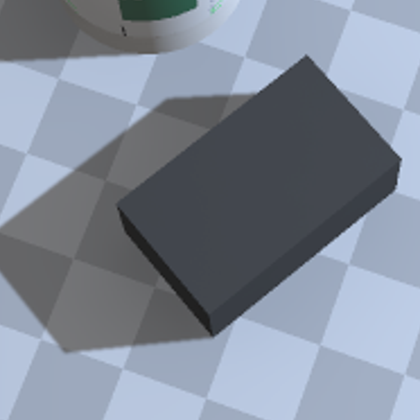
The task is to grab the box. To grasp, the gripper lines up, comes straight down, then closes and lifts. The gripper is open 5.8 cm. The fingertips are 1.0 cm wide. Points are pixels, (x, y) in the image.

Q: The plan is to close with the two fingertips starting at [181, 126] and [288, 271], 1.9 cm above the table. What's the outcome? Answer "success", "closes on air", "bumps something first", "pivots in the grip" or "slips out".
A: success
